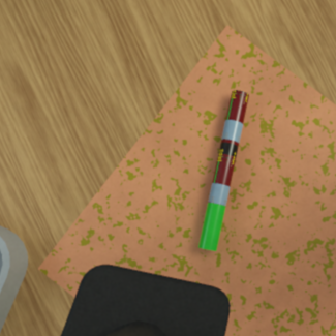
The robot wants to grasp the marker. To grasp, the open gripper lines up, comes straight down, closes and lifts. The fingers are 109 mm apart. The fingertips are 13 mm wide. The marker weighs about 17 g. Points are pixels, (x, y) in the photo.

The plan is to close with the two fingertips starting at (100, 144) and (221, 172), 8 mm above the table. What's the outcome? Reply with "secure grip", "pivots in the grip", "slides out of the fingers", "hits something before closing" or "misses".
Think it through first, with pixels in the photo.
Way in: a finger hits the marker at (224, 164).
Answer: hits something before closing
